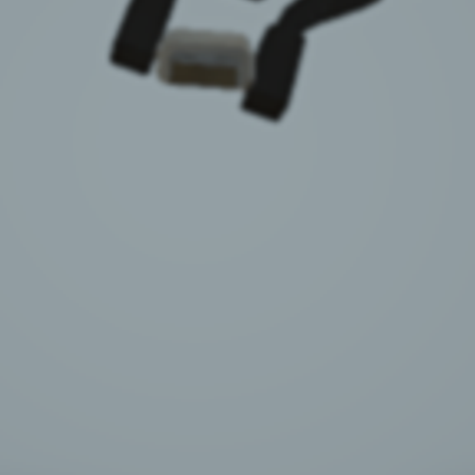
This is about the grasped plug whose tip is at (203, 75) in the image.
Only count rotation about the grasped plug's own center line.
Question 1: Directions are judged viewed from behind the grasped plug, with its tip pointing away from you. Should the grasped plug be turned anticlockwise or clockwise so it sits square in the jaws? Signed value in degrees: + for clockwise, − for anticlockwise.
-16
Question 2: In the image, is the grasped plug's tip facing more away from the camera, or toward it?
Toward
